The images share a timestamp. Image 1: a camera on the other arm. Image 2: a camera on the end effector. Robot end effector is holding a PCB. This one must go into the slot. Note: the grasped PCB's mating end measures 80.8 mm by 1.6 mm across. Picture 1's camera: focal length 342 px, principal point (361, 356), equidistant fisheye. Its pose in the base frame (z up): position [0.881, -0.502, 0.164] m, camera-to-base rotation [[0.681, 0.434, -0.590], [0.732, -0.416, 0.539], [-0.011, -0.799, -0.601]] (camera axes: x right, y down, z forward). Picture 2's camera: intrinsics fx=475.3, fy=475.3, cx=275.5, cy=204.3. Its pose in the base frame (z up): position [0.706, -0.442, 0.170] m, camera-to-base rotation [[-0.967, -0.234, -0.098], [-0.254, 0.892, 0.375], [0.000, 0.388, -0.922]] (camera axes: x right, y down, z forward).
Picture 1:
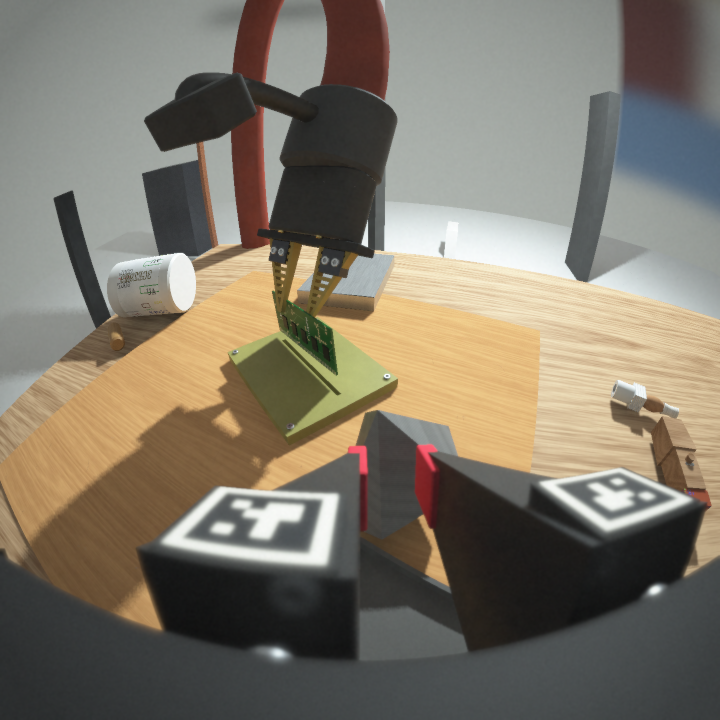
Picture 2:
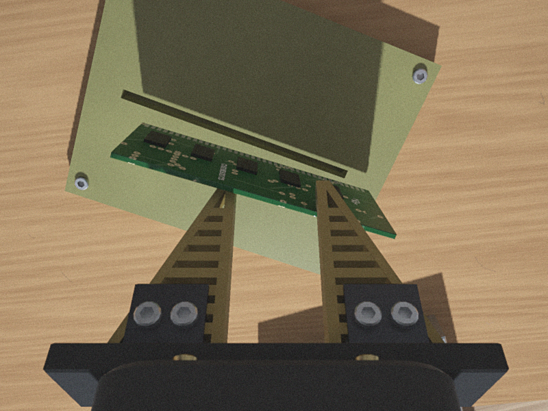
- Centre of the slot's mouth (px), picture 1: (308, 364)
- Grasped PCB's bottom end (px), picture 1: (305, 350)
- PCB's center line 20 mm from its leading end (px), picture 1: (301, 327)
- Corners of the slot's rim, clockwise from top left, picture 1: (282, 340), (285, 339), (341, 393), (337, 395)
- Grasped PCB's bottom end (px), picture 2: (259, 159)
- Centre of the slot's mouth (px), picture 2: (237, 135)
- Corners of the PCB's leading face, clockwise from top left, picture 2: (148, 123), (363, 188), (362, 192), (147, 128)
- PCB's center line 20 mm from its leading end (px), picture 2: (259, 178)
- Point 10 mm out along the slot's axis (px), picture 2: (235, 143)
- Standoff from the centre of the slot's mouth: 0.57 cm
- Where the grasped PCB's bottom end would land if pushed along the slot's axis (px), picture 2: (259, 154)
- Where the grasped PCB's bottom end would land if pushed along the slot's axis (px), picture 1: (306, 356)

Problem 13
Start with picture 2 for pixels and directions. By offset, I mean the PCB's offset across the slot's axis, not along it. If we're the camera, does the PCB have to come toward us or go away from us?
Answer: toward us

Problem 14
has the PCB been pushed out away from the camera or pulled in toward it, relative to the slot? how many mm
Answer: pushed out away from the camera, 5.3 mm

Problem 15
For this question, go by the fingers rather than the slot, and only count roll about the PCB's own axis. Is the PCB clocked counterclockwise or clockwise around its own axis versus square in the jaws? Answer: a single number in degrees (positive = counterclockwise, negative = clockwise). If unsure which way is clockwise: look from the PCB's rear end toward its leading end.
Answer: -18

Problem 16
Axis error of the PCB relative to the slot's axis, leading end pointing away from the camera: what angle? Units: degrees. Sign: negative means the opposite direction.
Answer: 2

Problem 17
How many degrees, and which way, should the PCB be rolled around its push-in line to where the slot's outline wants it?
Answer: 2° clockwise.

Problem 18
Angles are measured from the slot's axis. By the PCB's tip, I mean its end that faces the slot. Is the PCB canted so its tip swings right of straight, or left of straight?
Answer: Left
